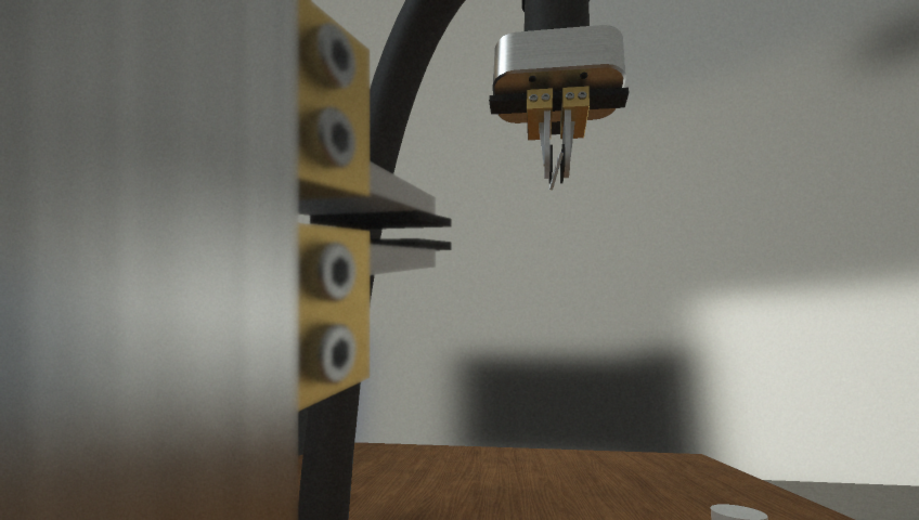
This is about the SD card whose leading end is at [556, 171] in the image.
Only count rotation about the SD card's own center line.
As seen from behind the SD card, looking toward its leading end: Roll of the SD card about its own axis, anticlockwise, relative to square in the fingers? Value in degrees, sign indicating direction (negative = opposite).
15

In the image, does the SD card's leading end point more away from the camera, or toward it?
Toward
